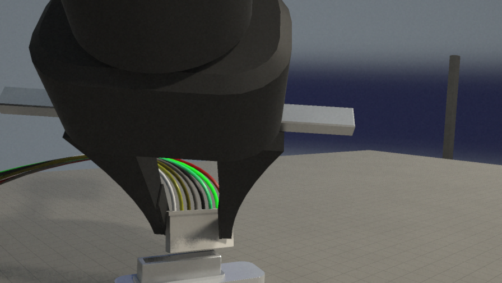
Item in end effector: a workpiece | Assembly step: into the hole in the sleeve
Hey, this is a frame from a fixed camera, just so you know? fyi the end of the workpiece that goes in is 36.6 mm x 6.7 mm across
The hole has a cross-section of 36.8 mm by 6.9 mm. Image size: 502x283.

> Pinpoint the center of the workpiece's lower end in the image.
(200, 249)
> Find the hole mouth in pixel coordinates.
(180, 256)
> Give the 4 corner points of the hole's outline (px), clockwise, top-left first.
(142, 258), (211, 251), (216, 255), (145, 262)
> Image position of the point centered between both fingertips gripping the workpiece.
(194, 227)
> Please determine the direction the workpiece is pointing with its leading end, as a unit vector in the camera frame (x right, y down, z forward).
[0.02, 1.00, -0.08]
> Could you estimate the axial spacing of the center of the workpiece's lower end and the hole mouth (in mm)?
1
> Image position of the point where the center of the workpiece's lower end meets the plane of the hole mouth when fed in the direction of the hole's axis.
(200, 251)
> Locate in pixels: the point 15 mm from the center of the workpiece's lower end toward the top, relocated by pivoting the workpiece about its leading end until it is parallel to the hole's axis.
(201, 221)
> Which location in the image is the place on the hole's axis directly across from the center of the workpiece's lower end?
(180, 254)
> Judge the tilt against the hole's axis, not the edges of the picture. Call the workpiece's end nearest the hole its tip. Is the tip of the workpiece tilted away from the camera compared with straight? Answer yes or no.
no
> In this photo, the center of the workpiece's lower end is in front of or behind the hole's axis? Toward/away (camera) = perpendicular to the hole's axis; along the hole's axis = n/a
Behind
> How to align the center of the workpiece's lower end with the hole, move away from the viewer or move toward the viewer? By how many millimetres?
8 mm toward
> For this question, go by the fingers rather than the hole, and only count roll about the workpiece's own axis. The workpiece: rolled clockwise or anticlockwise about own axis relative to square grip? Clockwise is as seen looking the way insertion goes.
Anticlockwise
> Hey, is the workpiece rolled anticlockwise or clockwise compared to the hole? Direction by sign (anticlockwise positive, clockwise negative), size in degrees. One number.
5.4
